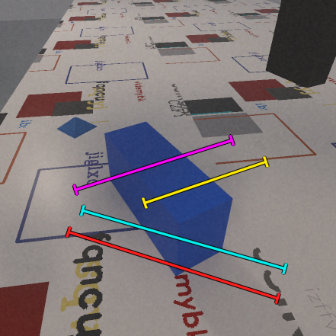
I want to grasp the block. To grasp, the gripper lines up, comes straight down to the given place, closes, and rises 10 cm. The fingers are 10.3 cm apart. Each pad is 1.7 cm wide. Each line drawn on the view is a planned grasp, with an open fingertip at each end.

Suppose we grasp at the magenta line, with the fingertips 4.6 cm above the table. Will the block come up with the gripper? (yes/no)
no
